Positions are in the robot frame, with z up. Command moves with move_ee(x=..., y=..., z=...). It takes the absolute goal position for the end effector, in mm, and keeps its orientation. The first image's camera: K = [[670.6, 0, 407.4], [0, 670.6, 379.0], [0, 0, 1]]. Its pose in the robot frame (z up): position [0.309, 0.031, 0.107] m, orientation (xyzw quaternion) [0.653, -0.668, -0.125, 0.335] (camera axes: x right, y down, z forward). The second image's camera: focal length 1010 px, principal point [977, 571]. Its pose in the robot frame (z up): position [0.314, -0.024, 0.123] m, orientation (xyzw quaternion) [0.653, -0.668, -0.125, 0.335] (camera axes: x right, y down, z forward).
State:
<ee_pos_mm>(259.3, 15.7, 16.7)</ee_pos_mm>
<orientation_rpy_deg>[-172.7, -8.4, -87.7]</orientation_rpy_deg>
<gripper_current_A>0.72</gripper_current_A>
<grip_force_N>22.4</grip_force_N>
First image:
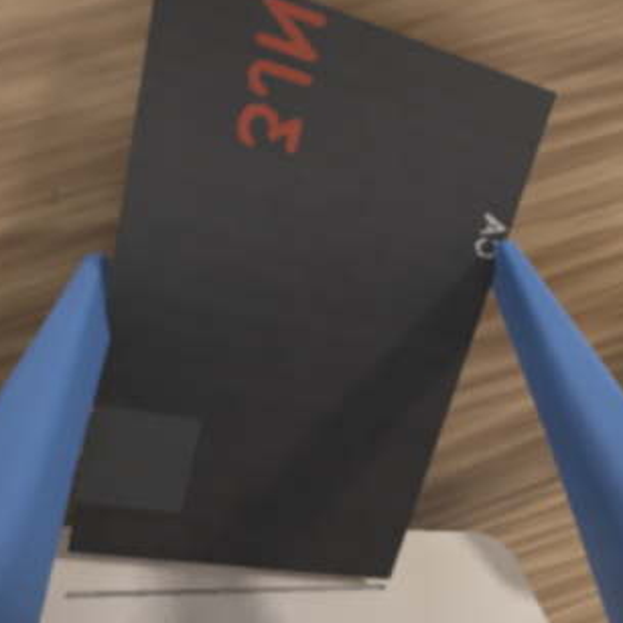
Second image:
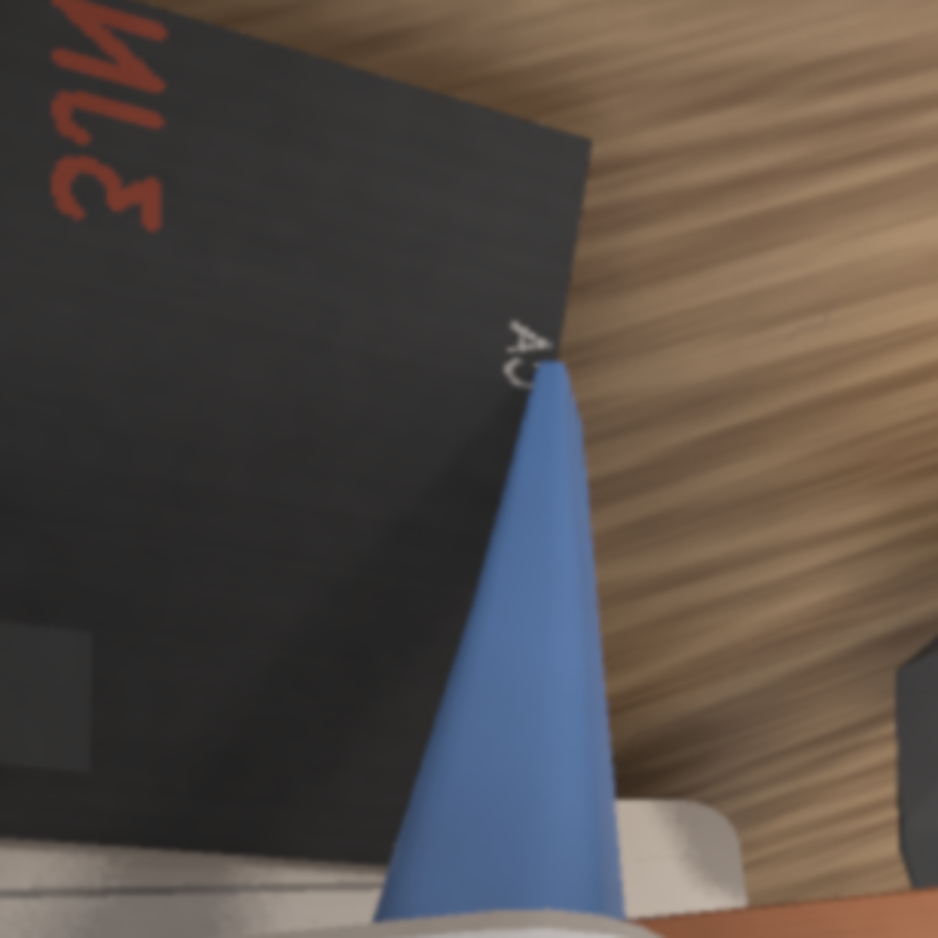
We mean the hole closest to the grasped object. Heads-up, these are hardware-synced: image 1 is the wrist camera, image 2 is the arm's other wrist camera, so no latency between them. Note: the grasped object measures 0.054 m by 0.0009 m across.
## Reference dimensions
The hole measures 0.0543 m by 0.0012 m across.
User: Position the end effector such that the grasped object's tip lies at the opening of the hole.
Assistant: move_ee(x=255.2, y=16.1, z=18.6)

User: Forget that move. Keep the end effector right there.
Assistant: move_ee(x=259.3, y=15.7, z=16.7)
